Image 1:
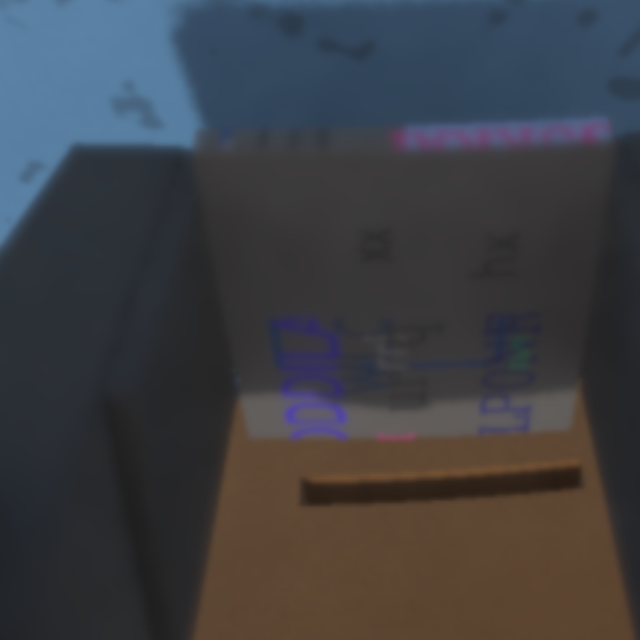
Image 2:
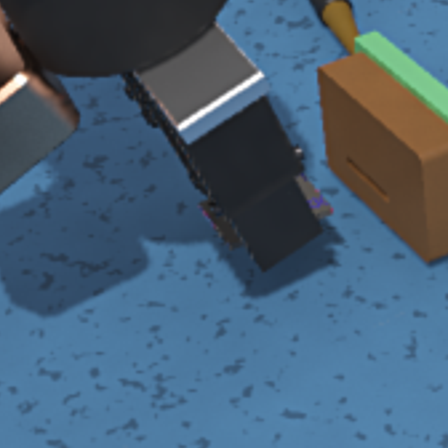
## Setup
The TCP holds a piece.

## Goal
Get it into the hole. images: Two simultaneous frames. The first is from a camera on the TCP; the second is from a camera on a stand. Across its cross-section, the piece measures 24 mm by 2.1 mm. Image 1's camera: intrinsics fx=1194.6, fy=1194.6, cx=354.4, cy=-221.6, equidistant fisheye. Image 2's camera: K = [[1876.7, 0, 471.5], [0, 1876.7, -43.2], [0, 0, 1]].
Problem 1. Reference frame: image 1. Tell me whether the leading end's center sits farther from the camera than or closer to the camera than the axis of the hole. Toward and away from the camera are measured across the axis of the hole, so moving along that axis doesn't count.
Closer
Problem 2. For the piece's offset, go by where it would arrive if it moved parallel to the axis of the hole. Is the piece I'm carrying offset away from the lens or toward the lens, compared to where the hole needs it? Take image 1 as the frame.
It's offset toward the lens.
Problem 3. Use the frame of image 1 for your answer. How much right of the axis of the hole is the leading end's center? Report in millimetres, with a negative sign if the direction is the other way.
-1.9
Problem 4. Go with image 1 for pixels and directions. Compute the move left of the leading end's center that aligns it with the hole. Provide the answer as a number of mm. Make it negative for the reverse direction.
-1.9
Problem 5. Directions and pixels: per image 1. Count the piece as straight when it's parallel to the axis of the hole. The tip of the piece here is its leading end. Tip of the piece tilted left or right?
Left
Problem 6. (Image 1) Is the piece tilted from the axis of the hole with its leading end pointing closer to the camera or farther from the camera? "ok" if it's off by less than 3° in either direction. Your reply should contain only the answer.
ok
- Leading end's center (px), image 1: [409, 427]
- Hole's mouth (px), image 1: [440, 485]
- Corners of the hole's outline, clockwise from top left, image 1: [300, 477], [581, 459], [584, 488], [298, 506]
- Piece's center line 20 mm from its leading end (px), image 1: [406, 267]
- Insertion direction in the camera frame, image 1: [0.11, 0.88, 0.46]
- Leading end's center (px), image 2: [316, 190]
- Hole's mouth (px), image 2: [367, 178]
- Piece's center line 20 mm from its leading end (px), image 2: [252, 212]
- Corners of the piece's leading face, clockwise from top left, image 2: [299, 168], [333, 208], [334, 214], [300, 174]
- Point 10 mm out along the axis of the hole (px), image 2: [337, 190]
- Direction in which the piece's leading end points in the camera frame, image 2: [0.88, -0.27, 0.40]
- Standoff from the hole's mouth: 17.4 mm
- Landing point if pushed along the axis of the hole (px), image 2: [368, 170]
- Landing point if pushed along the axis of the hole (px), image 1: [424, 525]
